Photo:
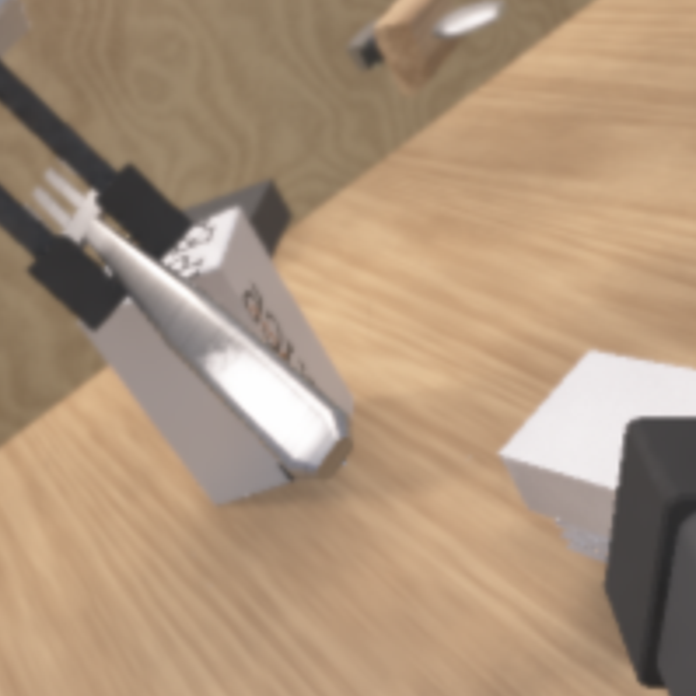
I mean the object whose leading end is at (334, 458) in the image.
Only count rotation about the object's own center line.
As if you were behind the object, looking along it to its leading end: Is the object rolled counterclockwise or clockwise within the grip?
Clockwise
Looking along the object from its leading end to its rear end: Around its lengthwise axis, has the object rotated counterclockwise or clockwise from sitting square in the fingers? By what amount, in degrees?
10° counterclockwise
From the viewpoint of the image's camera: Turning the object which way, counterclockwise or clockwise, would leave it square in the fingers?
Clockwise
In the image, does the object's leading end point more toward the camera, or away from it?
Toward
